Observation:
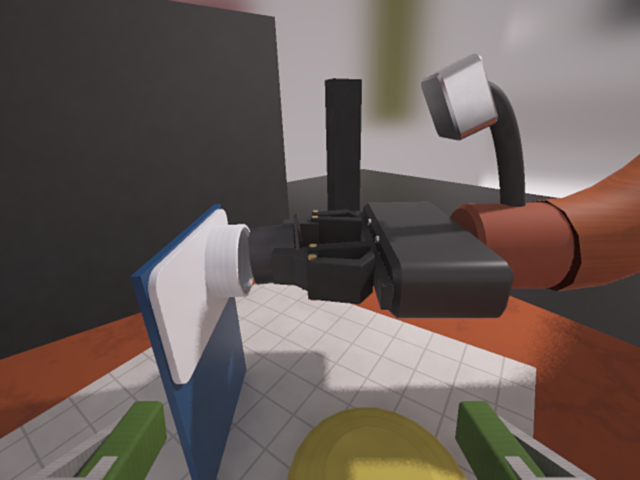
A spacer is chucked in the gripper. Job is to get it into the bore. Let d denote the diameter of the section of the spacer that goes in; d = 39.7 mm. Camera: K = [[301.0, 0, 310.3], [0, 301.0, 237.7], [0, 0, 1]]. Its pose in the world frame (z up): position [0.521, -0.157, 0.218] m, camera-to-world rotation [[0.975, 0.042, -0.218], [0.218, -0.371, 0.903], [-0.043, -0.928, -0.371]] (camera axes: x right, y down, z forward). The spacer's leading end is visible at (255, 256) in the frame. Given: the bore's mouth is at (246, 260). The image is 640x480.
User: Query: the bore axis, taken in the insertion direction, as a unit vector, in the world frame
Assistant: [-0.98, -0.20, 0.00]
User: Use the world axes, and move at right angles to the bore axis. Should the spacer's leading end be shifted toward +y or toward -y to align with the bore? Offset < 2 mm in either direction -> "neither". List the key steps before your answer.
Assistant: Move toward the bottom of the picture ≈ 2.6 mm, along [0.09, -0.42, -0.90]
Move further from the camera ≈ -5.6 mm, along [-0.18, 0.89, -0.43]
y: 2.6 × -0.42 + -5.6 × 0.89 = -6.1 mm
Answer: -y
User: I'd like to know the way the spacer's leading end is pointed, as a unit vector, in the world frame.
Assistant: [-0.97, -0.25, -0.06]
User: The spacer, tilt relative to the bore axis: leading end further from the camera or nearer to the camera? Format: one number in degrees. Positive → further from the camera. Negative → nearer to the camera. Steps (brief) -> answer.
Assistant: If it were straight, the spacer would be seen about 78° from end-on
It's seen about 79° from end-on
Its tail end leans 79 - 78 = 1° further from the camera, so its leading end points nearer to the camera
Answer: -1
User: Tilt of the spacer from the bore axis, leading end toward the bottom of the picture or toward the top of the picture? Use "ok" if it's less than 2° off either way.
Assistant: Down
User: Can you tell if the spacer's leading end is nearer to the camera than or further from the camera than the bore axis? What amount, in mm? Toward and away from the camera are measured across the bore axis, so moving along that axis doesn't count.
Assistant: Hard to tell from this view: somewhere between 1.0 mm nearer and 11.0 mm further. I'd look again from closer, or from another side.
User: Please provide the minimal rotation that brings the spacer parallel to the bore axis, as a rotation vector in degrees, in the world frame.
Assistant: [-1, 3, -3]
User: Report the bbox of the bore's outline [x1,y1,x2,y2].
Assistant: [238, 230, 253, 290]
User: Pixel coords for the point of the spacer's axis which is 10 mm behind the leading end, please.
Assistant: (269, 254)
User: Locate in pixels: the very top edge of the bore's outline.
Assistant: (245, 230)
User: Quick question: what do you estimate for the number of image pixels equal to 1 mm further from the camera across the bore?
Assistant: 0.4
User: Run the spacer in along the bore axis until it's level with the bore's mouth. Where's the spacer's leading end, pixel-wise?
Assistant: (248, 256)
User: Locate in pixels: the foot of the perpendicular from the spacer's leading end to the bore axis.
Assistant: (253, 260)
